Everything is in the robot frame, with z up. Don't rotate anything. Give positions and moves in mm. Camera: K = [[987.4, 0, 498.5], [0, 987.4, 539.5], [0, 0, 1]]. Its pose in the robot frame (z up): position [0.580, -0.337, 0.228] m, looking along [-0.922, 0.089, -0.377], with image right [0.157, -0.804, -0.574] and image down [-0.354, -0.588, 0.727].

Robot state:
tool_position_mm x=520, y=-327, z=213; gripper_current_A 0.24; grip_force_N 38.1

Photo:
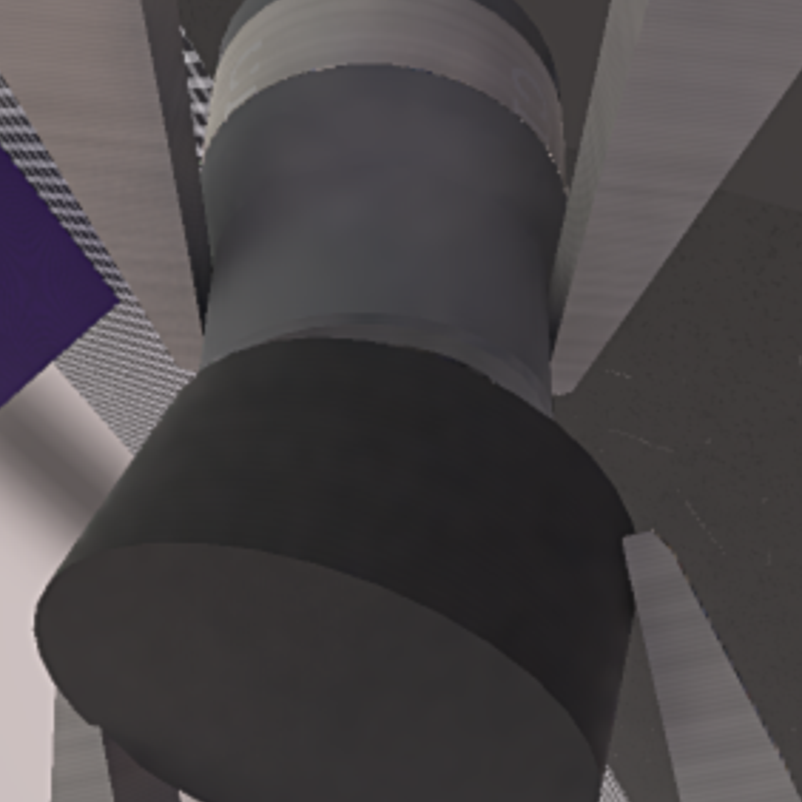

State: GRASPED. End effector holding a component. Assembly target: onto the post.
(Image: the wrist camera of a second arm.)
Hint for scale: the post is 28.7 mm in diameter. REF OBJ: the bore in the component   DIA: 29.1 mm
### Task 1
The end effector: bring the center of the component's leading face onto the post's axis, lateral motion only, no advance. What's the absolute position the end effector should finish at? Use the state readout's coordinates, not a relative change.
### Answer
x=510, y=-326, z=214

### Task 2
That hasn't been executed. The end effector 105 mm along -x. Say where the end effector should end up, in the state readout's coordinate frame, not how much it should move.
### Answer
x=415, y=-327, z=213
